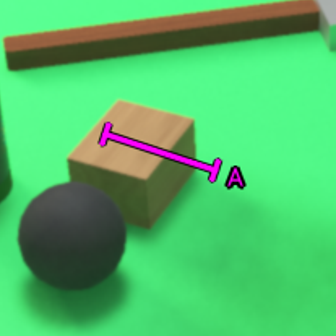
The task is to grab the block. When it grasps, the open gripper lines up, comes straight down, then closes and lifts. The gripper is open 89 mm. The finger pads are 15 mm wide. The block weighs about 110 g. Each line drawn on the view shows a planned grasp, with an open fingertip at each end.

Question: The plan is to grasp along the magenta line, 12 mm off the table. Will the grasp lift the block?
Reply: Yes
